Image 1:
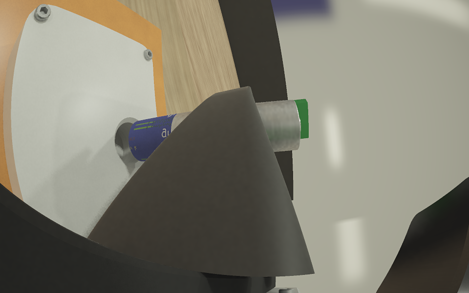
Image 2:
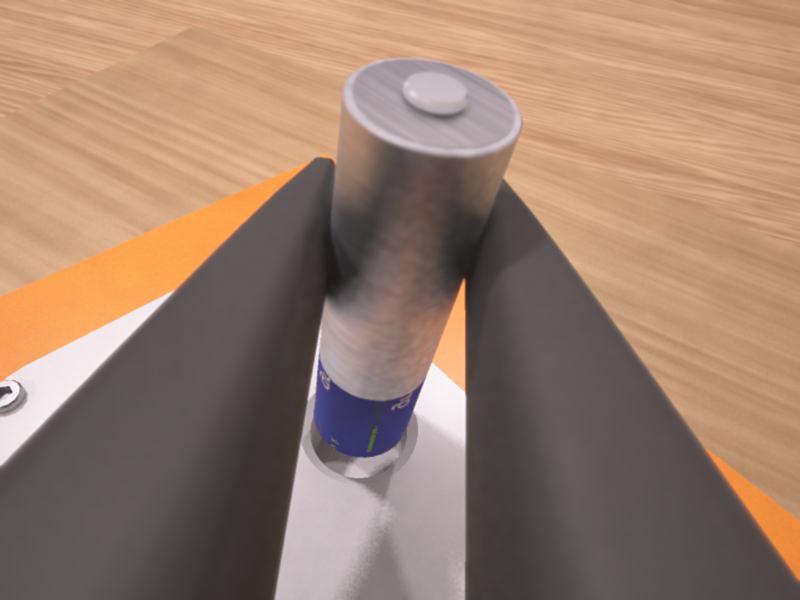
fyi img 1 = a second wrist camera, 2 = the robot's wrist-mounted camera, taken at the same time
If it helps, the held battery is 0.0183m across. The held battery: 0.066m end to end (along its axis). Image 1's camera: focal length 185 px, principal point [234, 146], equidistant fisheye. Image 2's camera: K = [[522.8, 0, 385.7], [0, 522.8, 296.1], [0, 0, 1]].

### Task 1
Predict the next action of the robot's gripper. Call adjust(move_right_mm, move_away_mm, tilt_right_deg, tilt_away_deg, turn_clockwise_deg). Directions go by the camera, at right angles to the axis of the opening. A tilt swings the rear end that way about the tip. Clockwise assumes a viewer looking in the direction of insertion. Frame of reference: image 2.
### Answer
adjust(-0.2, -0.2, -4, -1, 0)
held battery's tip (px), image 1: [141, 141]
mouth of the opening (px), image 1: [133, 142]
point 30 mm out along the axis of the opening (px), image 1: [188, 132]
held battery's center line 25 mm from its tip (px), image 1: [191, 134]
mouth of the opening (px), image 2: [359, 425]
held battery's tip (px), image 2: [361, 413]
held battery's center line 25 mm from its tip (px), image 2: [379, 336]
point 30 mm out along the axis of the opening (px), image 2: [366, 338]
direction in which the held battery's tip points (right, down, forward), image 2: [-0.15, 0.65, 0.75]
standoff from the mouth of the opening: 5.1 mm
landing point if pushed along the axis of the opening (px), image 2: [360, 425]
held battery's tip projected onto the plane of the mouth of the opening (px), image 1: [133, 142]
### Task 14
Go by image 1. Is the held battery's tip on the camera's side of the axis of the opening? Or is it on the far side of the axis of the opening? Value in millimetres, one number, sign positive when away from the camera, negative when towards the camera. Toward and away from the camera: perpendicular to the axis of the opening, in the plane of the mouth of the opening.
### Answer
0.2
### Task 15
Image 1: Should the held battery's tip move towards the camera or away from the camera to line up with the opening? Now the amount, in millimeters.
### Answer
0.2 mm towards
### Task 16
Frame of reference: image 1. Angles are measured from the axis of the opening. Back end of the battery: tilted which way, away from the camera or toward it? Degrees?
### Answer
Away from the camera, 3.5°
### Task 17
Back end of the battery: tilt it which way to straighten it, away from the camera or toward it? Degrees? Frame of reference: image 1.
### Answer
Toward the camera, 3.5°
